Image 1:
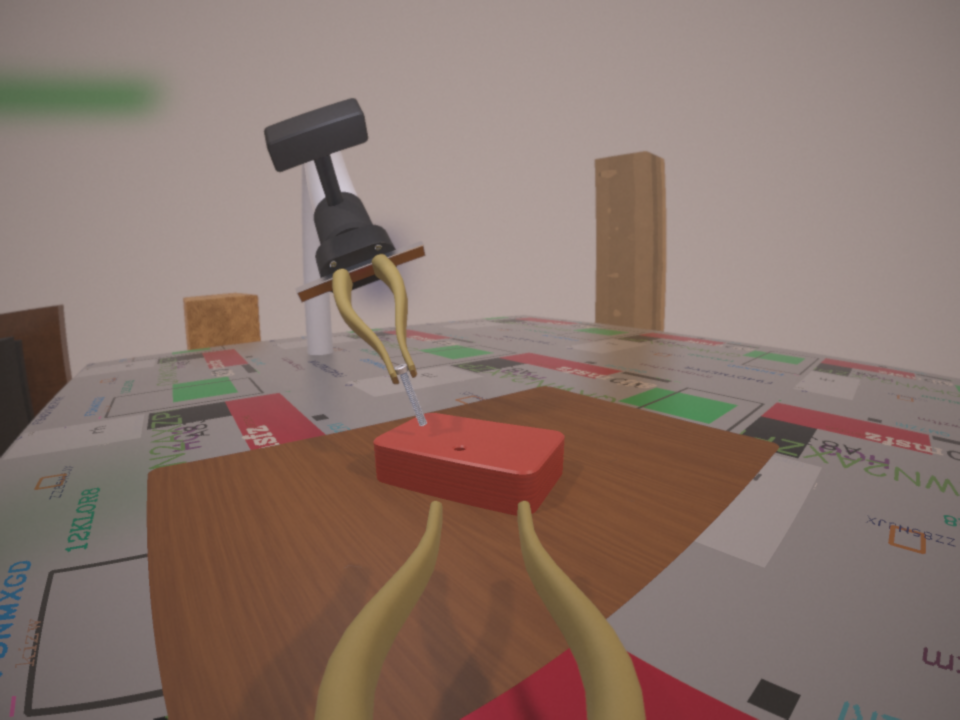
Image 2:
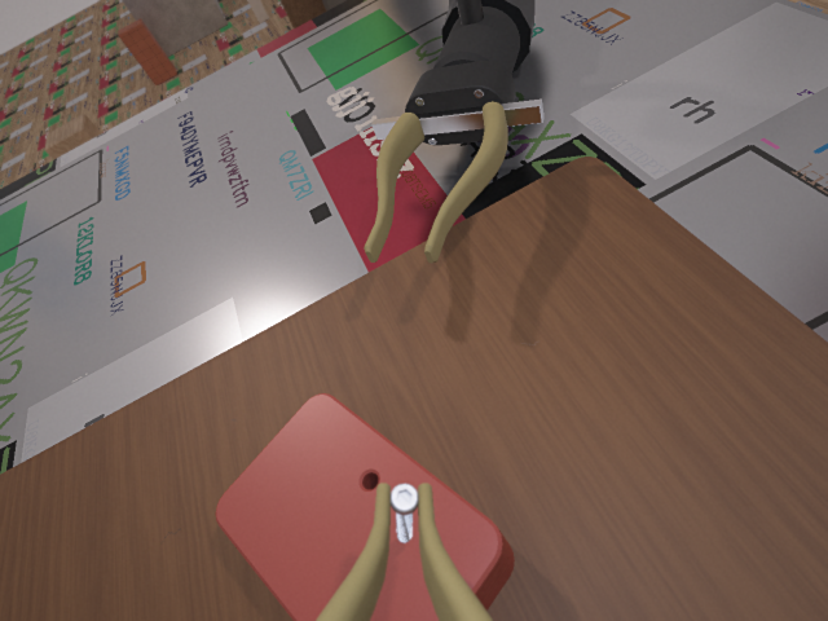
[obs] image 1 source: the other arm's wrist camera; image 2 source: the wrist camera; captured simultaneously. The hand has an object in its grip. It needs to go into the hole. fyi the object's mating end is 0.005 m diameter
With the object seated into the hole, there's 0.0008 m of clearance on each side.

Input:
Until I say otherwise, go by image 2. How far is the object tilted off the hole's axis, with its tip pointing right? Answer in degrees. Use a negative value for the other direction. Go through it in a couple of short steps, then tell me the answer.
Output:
Tip at (404, 535)
30 mm back along its center line: (404, 506)
If it were straight, that would be at (371, 508)
The difference has a component of 31.5 px right
At about 3.32 px/mm, that's 31.5 / 3.32 = 9.5 mm
Its back end leans asin(9.5 / 30) = 18° that way, so its tip points left
Answer: -18

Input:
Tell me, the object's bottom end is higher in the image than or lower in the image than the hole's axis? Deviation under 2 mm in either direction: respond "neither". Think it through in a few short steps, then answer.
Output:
Tip at (404, 535), hole at (369, 480)
Gap along the axis ≈ 7.9 mm
Pushed straight in, it lands at (411, 541)
Its miss has a component of 65.3 px down in the image
Scale that way ≈ 2.88 px/mm
Offset = 65.3 / 2.88 = 22.7 mm
Answer: Lower

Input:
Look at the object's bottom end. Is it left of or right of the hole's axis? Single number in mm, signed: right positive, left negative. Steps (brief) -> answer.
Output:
Tip at (404, 535), hole at (369, 480)
Gap along the axis ≈ 7.9 mm
Pushed straight in, it lands at (411, 541)
Its miss has a component of 43.6 px right
Scale that way ≈ 2.66 px/mm
Offset = 43.6 / 2.66 = 16.4 mm
Answer: 16.4
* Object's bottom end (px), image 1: (423, 424)
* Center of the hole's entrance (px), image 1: (459, 447)
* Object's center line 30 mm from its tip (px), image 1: (405, 379)
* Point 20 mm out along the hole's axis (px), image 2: (348, 460)
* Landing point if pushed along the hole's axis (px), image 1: (424, 436)
